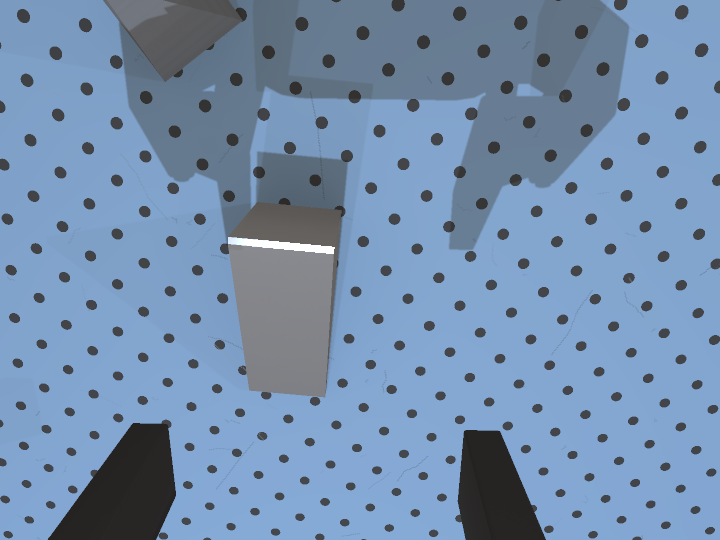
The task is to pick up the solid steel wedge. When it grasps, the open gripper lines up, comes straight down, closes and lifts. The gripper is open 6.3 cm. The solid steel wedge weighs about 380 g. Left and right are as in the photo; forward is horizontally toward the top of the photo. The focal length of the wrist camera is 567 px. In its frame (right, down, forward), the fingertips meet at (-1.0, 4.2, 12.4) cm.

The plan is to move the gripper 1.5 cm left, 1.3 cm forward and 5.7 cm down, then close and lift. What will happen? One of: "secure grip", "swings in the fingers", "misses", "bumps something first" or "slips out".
secure grip
